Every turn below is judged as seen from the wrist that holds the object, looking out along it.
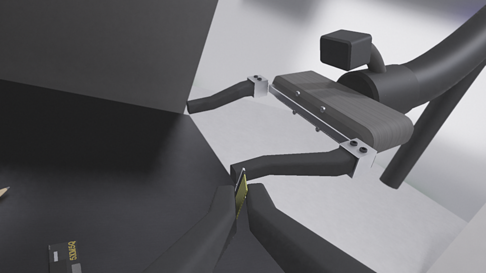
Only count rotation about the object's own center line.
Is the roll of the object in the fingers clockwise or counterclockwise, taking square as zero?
Clockwise
